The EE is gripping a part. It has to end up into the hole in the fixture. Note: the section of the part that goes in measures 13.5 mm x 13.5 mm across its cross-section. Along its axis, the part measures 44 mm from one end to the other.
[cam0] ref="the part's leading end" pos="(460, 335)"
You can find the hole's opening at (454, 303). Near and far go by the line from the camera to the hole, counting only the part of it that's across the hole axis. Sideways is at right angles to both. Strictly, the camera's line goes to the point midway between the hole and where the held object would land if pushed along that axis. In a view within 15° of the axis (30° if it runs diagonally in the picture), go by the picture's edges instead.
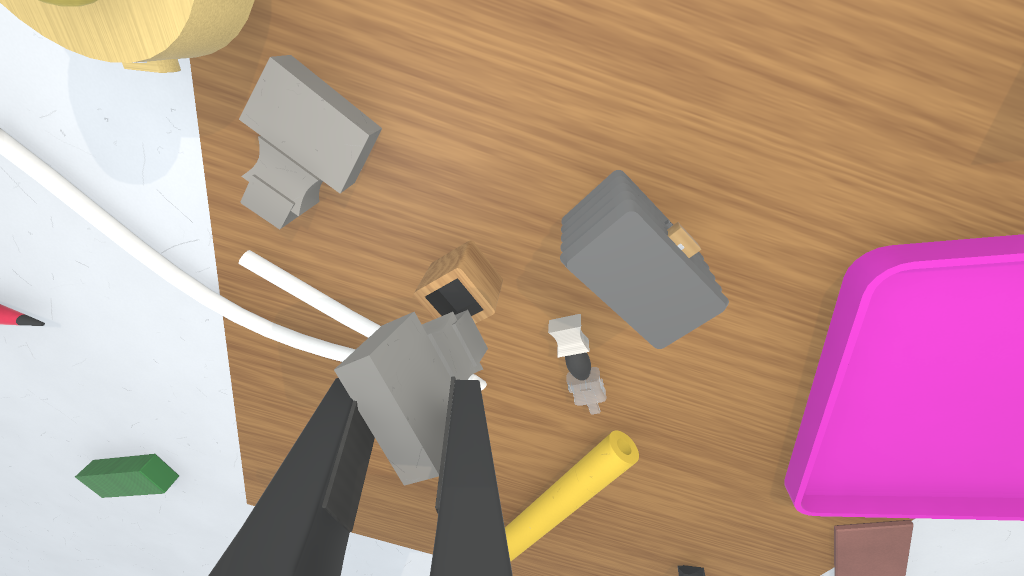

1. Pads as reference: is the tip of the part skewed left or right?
Right
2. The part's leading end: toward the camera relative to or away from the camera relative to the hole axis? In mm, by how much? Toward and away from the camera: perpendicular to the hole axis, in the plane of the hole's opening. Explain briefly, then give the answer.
Tip at (460, 335), hole at (454, 303)
Gap along the axis ≈ 8.9 mm
Pushed straight in, it lands at (466, 318)
Its miss has a component of 9.9 px away from the camera
Scale that way ≈ 2.47 px/mm
Offset = 9.9 / 2.47 = 4.0 mm
=> Away, 4.0 mm
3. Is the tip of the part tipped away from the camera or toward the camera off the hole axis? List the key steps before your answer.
Tip at (460, 335)
30 mm back along its center line: (417, 386)
If it were straight, that would be at (432, 413)
The difference has a component of 16.0 px toward the camera
At about 2.76 px/mm, that's 16.0 / 2.76 = 5.8 mm
Its back end leans asin(5.8 / 30) = 11° that way, so its tip points away from the camera
=> Away
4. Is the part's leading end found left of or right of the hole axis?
Right
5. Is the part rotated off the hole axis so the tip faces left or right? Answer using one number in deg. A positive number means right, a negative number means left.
11
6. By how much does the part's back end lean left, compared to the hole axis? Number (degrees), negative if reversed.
11
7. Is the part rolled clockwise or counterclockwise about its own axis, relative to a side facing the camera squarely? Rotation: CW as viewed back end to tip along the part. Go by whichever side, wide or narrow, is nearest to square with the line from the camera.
Clockwise
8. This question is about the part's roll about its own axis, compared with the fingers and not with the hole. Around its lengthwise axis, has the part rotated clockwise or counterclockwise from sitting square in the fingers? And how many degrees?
Counterclockwise, 27°
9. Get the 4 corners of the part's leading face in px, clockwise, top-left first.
(433, 324), (468, 310), (487, 347), (452, 360)
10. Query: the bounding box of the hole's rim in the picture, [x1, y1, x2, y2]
[424, 278, 483, 326]
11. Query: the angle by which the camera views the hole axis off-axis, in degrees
37°
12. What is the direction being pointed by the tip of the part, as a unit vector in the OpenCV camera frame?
[0.22, -0.30, 0.93]
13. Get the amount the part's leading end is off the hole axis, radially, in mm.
6.6 mm
